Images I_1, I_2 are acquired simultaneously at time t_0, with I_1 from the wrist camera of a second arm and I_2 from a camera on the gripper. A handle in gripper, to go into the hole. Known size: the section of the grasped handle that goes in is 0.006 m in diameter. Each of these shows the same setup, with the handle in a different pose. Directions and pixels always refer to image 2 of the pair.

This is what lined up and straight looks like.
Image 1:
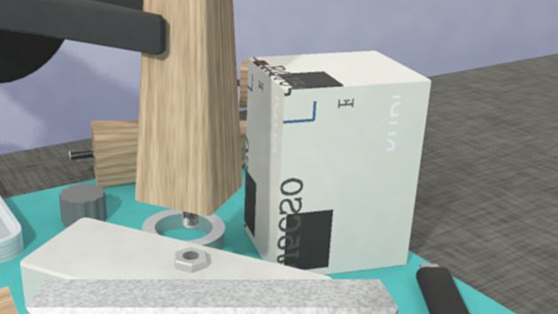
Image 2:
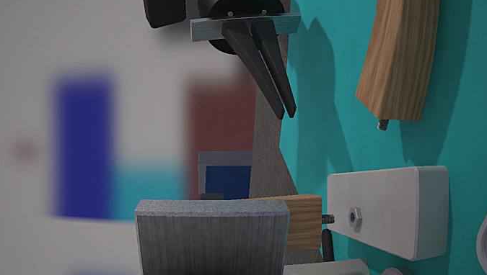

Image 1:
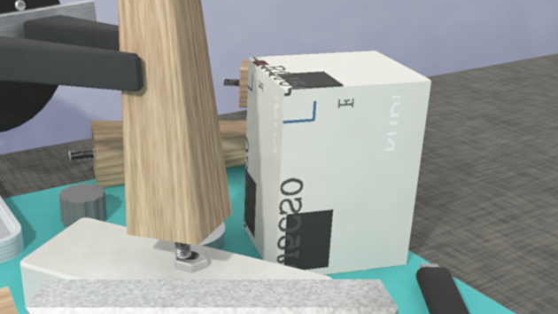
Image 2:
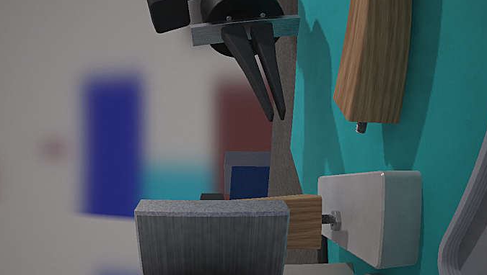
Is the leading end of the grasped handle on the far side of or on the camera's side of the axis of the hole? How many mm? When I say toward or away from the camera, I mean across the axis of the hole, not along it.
camera's side, 2 mm

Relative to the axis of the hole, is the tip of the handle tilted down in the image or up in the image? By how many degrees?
up, 2°

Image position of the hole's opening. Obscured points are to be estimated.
(332, 220)

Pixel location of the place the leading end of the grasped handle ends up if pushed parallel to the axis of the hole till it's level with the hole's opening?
(333, 218)
